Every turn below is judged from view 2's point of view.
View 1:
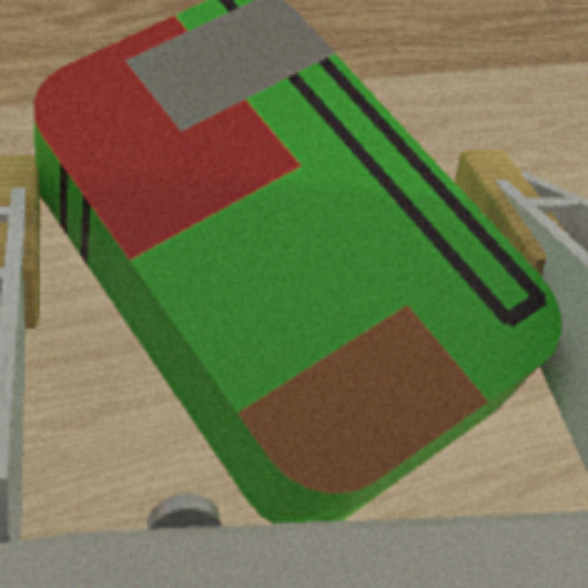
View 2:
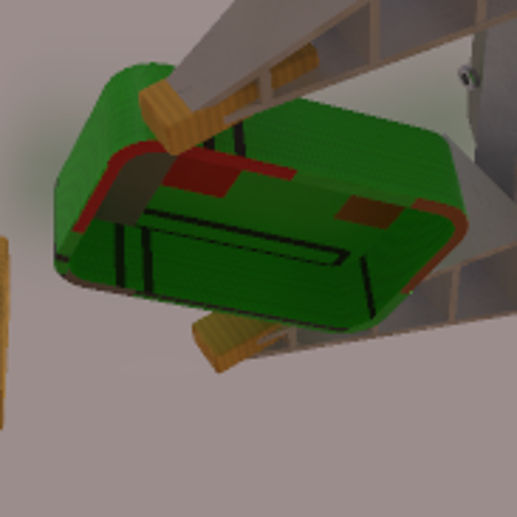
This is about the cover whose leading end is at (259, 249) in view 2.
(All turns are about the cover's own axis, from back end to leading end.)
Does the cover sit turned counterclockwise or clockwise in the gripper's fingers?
Clockwise
